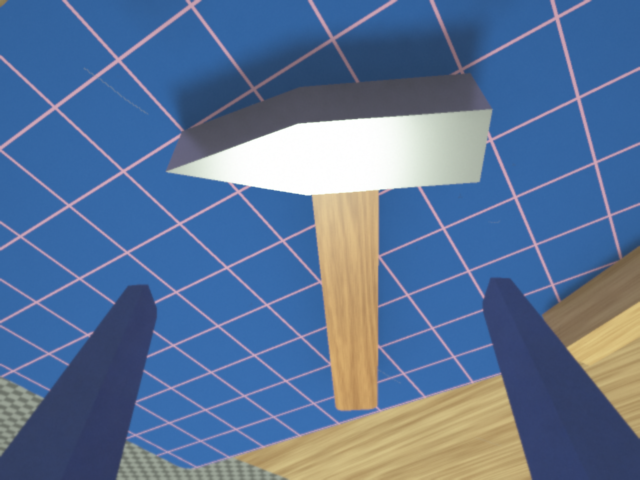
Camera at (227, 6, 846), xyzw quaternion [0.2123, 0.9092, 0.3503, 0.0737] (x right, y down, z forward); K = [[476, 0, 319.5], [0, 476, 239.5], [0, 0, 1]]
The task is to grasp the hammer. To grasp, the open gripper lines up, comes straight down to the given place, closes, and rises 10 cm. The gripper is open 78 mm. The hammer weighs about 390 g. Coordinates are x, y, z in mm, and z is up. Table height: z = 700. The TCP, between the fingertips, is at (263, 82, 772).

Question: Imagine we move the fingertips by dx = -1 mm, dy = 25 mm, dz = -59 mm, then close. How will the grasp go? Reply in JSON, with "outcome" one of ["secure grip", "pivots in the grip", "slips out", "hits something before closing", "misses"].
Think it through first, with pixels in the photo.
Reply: Open fingertips: (241, 213) and (460, 209)
Their height above the table: 13 mm
Way in: clear.
The fingers overlap it by 5 mm from their tips.
Width at the pads: 22 mm
Once gripped, the pads press on it about 5° from head-on.
Weight: about 390 g
Center of mass: (352, 157), 22 mm horizontally from the middle of where it's gripped
The pads can hold that.
Answer: {"outcome": "secure grip"}

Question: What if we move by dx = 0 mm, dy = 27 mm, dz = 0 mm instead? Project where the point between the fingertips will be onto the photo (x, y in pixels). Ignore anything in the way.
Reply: (363, 353)

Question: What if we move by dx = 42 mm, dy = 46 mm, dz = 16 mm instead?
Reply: (260, 473)
